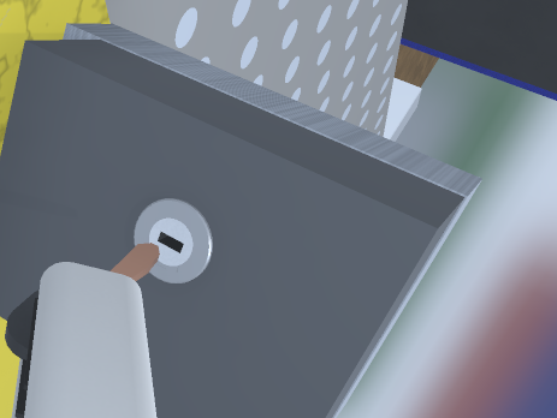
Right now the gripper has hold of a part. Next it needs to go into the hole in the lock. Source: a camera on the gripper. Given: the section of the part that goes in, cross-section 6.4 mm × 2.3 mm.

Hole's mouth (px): (170, 242)
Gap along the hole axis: 7.7 mm
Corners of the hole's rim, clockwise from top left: (160, 231), (184, 243), (180, 253), (157, 241)
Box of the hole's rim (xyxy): [157, 231, 184, 253]

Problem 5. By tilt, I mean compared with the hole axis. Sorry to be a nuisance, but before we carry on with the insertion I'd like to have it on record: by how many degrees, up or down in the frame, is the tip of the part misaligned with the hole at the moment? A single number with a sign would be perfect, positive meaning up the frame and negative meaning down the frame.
+11°
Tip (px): (153, 248)
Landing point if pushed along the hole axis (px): (168, 241)
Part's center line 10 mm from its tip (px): (136, 265)
